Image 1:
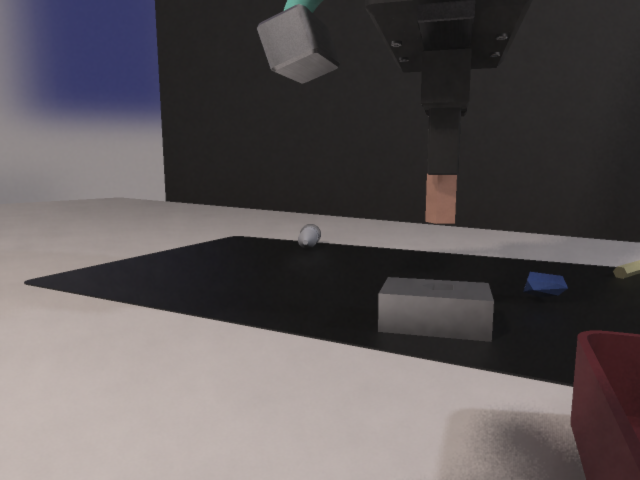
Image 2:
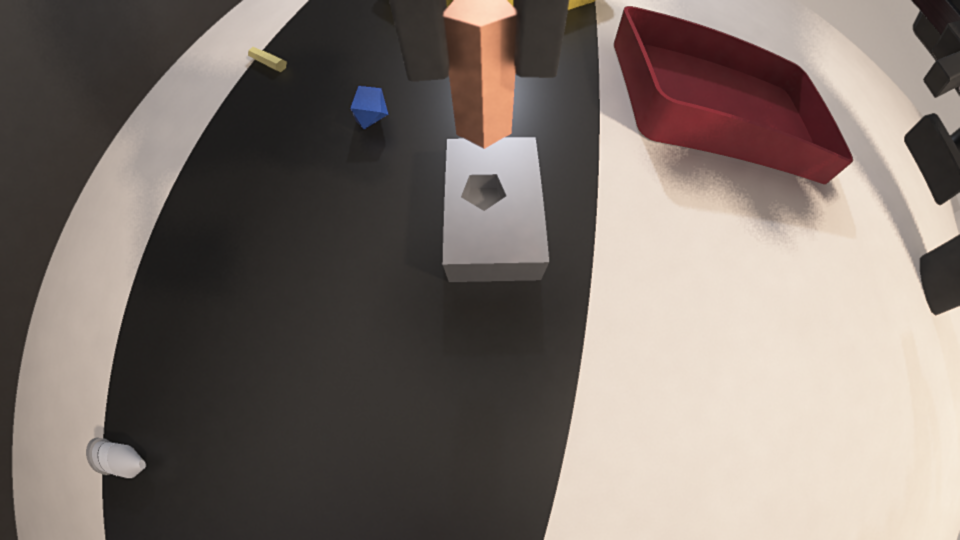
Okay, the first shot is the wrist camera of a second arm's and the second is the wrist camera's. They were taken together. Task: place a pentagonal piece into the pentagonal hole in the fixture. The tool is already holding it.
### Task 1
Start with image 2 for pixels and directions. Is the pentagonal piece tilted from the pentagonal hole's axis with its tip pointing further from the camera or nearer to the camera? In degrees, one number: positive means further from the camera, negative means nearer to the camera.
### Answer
0
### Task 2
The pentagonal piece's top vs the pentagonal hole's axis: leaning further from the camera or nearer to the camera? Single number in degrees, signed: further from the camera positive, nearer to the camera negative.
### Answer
0
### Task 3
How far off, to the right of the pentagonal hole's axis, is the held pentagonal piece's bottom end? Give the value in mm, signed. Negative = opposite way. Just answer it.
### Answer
0.5
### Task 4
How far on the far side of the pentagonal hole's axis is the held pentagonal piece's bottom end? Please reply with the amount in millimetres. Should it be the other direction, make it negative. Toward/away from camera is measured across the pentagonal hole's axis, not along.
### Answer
0.0
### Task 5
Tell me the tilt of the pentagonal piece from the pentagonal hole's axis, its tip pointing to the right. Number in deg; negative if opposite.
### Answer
0
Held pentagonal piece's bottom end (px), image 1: (441, 222)
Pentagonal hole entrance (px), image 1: (439, 286)
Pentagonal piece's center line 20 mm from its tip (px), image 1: (443, 181)
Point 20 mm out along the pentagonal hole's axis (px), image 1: (440, 248)
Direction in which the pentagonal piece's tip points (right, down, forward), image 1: [0.00, 0.99, 0.16]
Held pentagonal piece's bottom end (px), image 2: (483, 127)
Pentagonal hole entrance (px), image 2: (483, 190)
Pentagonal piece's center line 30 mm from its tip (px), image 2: (480, 38)
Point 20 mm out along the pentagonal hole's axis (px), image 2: (482, 156)
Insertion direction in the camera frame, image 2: [0.02, 0.33, 0.94]
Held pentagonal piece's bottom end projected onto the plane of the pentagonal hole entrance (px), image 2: (484, 190)
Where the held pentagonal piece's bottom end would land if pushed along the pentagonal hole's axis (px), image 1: (439, 286)
